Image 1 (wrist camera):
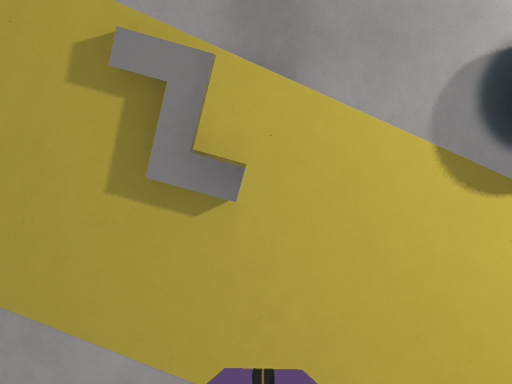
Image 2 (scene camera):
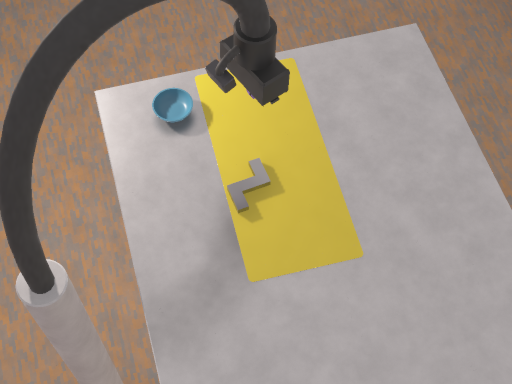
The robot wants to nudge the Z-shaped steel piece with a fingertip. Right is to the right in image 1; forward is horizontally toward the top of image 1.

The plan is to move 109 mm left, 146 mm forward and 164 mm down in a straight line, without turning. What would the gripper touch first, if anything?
Nothing
